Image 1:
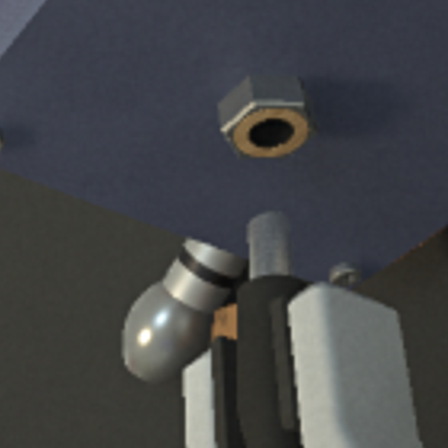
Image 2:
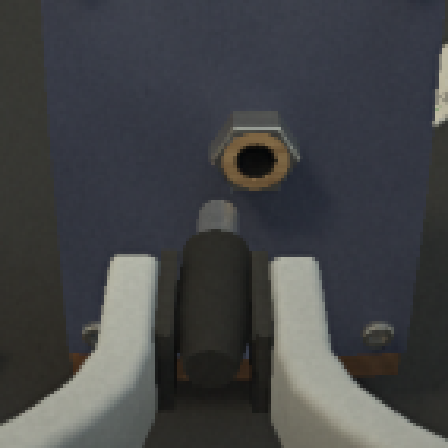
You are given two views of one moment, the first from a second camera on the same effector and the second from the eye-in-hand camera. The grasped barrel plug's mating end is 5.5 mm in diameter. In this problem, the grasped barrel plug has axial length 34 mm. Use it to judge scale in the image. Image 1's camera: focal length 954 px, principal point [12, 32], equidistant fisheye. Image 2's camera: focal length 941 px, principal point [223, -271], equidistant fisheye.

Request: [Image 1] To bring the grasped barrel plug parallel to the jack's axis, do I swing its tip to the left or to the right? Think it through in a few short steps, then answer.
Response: Tip at [269, 220]
30 mm back along its center line: [277, 437]
If it were straight, that would be at [292, 438]
The difference has a component of 15.2 px to the left
At about 8.97 px/mm, that's 15.2 / 8.97 = 1.7 mm
Its rear end leans asin(1.7 / 30) = 3° that way, so its tip points to the right
Final answer: left
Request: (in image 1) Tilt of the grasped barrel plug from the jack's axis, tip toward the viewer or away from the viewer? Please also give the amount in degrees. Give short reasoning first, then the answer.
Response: If it were straight, the grasped barrel plug would be seen about 56° from end-on
It's seen about 55° from end-on
Its rear end leans 56 - 55 = 1° toward the viewer, so its tip points away from the viewer
Final answer: away, 1°
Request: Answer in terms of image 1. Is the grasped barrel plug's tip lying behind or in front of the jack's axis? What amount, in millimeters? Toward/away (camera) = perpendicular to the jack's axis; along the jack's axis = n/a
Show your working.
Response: Image 1: tip at [269, 220], jack at [271, 133]
Image 2: tip at [218, 213], jack at [255, 161]
Let g be the gap along the axis, d the offset away from image 1's camera, and s the offset to the right in image 1
s ≈ -1.8 mm
In image 1 it looks 11.0 mm out along the axis: 0.78 g + 0.63 d + 0.01 s = 11.0
In image 2 it looks -5.6 mm across the axis (right is positive): -0.75 d + 0.66 s = -5.6
Solving: g = 9.4 mm, d = 5.9 mm
Final answer: behind, 5.9 mm
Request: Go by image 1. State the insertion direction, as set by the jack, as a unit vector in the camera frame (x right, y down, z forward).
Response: [0.06, -0.70, 0.71]
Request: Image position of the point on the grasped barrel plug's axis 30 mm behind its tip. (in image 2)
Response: [212, 349]
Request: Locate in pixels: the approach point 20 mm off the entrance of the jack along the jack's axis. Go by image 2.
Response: [260, 241]
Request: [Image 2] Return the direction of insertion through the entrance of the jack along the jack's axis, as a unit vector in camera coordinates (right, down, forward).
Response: [0.00, -0.11, 0.99]
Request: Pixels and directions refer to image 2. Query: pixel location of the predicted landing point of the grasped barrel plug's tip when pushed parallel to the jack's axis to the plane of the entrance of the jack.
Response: [218, 177]
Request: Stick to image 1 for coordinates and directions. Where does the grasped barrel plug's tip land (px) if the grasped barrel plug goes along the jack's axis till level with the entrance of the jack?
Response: [261, 162]
